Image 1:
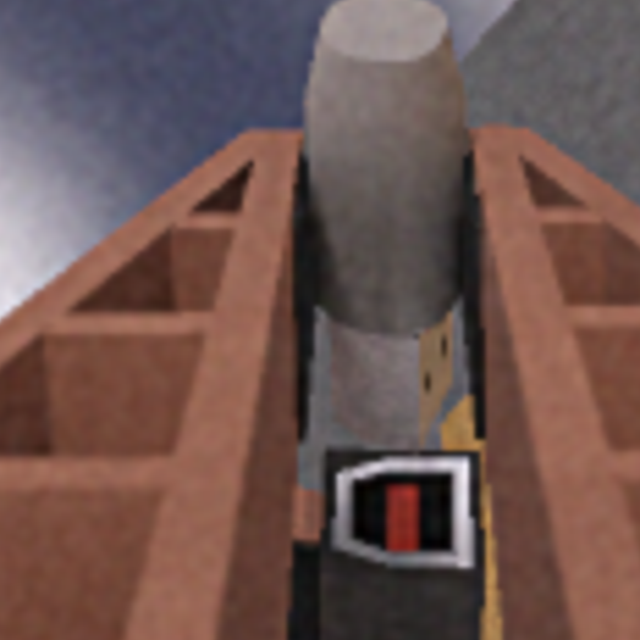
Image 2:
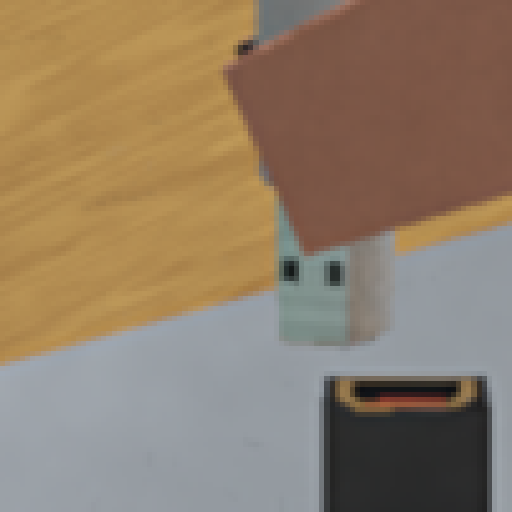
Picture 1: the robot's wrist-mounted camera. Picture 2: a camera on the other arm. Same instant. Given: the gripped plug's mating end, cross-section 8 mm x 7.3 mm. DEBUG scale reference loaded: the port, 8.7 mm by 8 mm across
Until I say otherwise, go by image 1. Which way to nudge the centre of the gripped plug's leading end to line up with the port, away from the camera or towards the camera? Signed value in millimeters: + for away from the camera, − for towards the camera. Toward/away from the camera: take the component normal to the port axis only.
-5.8
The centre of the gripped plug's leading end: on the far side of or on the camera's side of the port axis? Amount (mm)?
5.8 mm to the far side
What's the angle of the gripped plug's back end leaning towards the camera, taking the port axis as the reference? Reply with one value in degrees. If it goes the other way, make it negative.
1
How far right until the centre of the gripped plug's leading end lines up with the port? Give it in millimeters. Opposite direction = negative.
1.2
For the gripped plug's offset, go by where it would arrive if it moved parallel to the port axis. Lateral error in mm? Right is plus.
-1.2 mm
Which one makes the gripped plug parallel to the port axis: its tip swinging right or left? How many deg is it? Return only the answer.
2° left
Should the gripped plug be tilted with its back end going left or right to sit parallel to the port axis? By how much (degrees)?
2° right
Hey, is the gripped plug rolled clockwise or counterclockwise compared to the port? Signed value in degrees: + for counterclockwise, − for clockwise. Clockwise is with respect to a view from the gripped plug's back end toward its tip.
-19
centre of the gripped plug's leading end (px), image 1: (390, 408)
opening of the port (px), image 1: (402, 511)
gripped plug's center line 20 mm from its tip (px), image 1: (386, 206)
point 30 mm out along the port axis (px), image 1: (412, 197)
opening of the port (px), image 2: (405, 393)
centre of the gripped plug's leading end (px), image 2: (329, 335)
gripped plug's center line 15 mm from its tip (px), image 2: (329, 141)
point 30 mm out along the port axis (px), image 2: (401, 1)
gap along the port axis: 4.9 mm
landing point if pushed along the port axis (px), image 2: (330, 397)
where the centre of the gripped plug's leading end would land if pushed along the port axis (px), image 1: (389, 455)
